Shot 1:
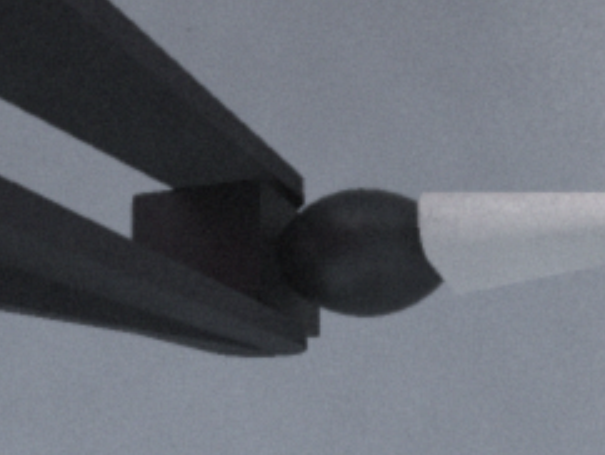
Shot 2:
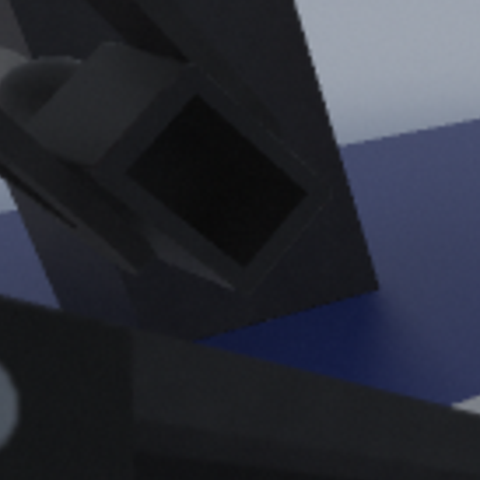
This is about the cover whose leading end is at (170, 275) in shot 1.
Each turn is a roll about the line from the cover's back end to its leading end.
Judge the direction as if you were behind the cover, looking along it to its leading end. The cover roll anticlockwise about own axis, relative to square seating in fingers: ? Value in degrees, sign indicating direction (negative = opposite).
-4.6

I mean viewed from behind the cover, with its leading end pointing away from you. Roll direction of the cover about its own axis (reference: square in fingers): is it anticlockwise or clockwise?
Clockwise

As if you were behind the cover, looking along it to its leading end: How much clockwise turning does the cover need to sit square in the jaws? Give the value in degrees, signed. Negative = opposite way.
-4.6

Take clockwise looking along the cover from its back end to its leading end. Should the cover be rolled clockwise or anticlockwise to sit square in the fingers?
Anticlockwise
